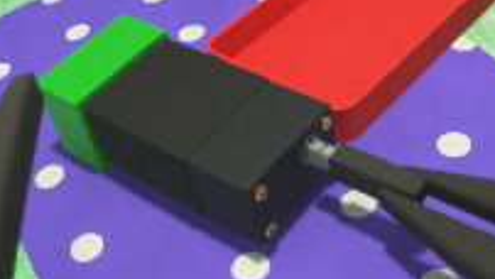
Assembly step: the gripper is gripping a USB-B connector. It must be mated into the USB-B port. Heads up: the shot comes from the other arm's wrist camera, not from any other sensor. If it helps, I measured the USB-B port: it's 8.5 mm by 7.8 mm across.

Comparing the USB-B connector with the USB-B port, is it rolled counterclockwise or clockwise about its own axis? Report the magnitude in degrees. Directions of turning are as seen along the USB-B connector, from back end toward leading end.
Can't tell exactly from this view: somewhere between 12 degrees clockwise and 45 degrees counterclockwise. I'd look again from closer, or from another side.
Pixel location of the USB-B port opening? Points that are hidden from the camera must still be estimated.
(310, 149)
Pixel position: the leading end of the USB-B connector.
(312, 150)
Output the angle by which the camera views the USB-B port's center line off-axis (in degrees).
61 degrees
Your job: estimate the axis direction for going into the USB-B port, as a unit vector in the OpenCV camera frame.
[-0.81, -0.34, 0.47]
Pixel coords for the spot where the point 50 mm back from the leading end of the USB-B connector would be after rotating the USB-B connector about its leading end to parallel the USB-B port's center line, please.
(420, 197)
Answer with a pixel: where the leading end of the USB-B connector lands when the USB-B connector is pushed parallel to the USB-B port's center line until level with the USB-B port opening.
(310, 149)
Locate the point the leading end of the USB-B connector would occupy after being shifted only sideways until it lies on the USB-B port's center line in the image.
(312, 149)
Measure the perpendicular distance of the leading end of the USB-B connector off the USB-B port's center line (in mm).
0 mm
